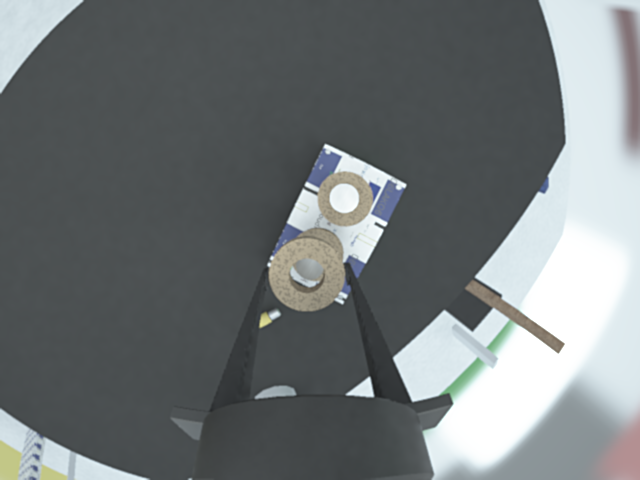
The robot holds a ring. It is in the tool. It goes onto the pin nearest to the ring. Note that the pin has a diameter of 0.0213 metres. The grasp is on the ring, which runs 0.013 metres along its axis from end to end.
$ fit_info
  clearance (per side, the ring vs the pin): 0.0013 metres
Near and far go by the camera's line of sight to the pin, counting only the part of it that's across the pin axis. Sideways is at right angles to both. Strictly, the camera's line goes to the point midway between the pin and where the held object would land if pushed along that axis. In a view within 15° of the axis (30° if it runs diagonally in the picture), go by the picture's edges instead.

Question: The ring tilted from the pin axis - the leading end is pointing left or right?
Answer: left

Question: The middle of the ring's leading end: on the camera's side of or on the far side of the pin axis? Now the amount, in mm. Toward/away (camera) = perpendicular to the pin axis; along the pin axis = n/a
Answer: 1.3 mm to the camera's side

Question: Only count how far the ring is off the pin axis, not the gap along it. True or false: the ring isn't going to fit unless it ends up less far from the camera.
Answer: False
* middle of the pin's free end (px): (309,267)
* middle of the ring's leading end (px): (307,271)
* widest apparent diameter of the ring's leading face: 70 px
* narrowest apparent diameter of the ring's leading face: 67 px
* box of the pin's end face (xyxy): [296, 253, 323, 280]
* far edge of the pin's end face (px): (302,278)
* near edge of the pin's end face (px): (316,255)
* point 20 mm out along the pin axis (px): (305,274)
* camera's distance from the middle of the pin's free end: 20.1 cm
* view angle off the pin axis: 17 degrees
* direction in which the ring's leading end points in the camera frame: [-0.01, -0.14, 0.99]

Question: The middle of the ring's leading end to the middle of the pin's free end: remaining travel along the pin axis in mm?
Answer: Hard to tell at this size: probably 5 to 27 mm. A closer look would settle it.
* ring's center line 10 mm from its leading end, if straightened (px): (304,274)
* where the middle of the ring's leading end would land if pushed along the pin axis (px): (310,265)
